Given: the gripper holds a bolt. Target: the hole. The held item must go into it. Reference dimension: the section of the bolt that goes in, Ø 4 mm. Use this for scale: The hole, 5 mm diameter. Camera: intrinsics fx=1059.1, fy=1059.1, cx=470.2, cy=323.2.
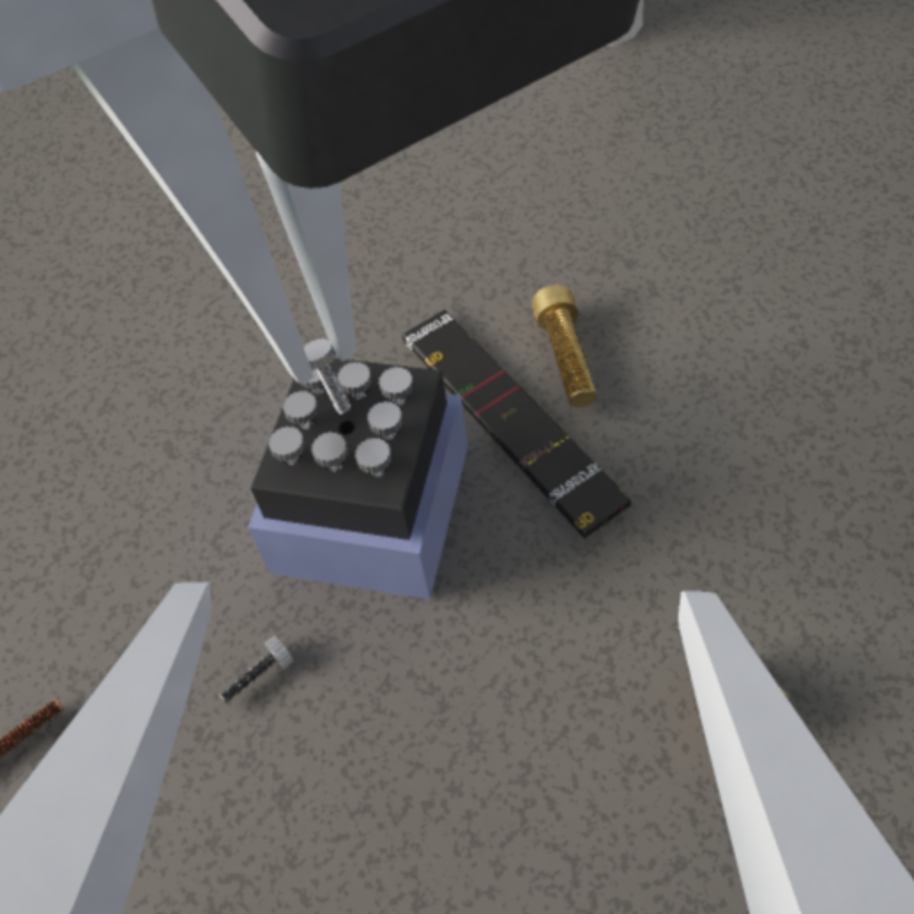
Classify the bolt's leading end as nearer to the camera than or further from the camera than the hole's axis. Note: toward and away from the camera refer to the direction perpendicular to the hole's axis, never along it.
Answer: nearer
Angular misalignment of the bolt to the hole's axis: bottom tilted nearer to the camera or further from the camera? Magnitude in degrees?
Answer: 16 deg nearer
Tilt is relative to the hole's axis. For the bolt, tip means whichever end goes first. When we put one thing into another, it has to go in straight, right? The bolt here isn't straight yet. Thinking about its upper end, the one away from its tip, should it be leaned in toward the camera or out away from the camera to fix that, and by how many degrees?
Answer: In toward the camera, 16 degrees.
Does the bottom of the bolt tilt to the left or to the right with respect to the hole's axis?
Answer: right
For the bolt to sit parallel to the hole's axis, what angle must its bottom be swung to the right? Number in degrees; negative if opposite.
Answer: -8
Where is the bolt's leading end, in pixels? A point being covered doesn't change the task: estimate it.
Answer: (343, 408)
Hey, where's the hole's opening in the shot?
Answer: (346, 427)
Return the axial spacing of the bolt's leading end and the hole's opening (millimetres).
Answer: 12.1
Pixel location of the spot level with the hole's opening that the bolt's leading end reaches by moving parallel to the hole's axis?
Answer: (350, 432)
